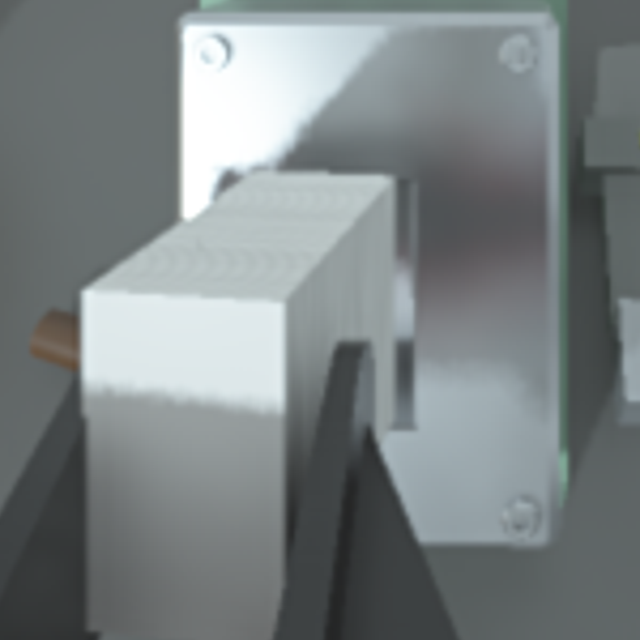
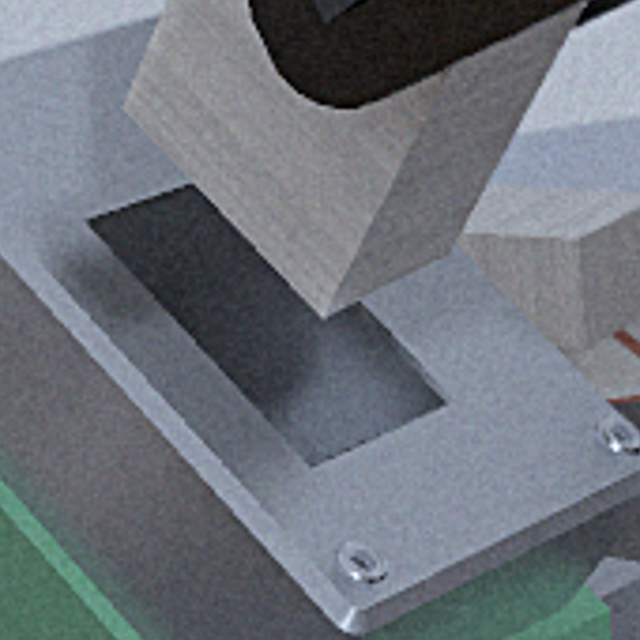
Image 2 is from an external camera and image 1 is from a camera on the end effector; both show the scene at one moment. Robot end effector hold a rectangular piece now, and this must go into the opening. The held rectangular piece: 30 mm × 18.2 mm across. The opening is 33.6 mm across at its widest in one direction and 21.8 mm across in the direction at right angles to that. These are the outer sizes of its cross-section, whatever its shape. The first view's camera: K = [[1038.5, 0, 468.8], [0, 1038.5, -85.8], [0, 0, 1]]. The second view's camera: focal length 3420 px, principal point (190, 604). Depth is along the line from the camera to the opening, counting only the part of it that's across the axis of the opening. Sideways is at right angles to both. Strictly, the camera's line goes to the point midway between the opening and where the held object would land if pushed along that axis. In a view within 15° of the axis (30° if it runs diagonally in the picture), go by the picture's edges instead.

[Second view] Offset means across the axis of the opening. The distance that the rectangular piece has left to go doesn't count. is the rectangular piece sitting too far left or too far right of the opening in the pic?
too far left

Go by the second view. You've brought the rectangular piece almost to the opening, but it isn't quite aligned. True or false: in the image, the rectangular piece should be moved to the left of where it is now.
False

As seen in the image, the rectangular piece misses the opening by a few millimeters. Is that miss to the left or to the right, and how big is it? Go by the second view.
To the left, 5.4 mm

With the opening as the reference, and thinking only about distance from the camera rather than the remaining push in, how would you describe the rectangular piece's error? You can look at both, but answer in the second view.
Further from the camera than the target

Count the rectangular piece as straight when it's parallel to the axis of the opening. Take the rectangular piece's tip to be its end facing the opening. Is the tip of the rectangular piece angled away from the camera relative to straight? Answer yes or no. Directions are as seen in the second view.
yes

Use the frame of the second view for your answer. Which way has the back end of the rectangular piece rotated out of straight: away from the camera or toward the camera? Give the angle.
Toward the camera, 7°

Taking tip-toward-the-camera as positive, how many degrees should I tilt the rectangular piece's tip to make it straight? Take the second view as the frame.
7 degrees

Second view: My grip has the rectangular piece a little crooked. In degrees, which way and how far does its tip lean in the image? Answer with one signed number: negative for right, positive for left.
-4°
